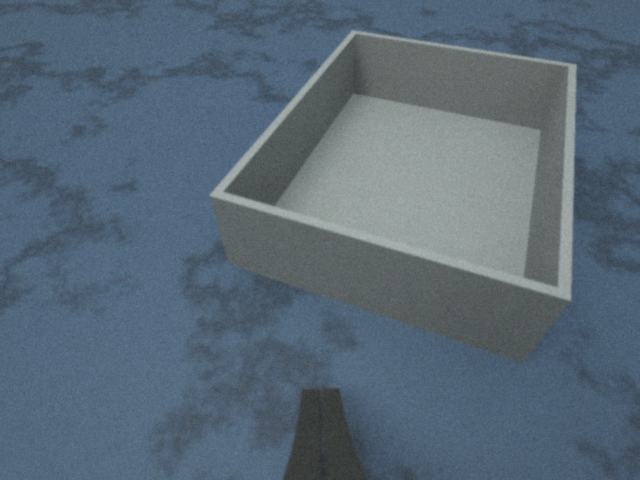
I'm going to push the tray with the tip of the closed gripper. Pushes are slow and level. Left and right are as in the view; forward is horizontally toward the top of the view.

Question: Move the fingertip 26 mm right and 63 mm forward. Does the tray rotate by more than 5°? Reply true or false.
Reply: false

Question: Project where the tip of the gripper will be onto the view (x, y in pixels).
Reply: (377, 262)

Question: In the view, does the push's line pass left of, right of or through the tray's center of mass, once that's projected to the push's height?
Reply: Through it
